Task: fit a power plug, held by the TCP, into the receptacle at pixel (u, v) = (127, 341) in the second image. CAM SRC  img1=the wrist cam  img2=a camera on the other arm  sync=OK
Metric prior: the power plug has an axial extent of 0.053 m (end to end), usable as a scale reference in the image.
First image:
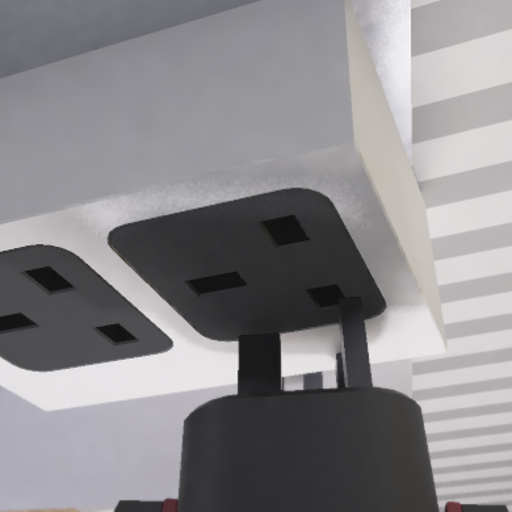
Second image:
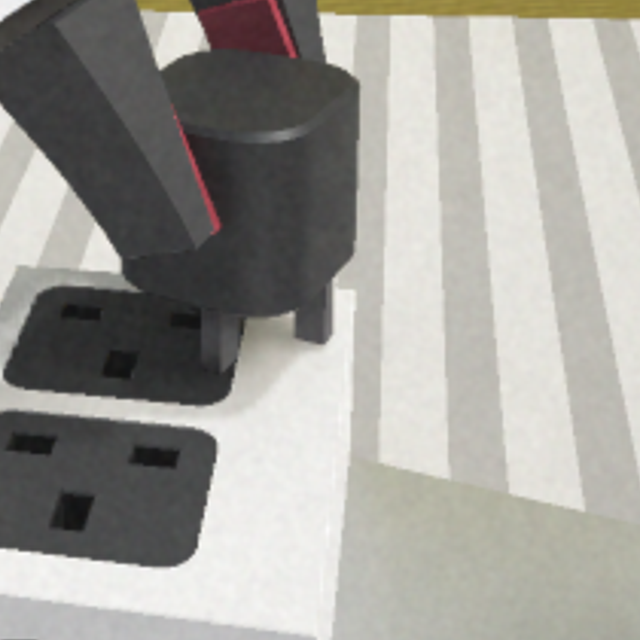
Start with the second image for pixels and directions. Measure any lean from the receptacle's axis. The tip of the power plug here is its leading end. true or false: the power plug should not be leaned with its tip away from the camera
false

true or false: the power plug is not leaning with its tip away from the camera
true

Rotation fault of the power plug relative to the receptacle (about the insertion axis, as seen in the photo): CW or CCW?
CW

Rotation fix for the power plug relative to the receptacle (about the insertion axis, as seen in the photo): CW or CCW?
CCW

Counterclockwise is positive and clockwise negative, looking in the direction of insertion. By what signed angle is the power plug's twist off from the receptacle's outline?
-19°

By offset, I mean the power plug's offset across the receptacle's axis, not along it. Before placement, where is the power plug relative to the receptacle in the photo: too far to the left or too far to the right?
It's too far to the right.

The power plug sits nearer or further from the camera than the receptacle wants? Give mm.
Nearer, 3.5 mm.
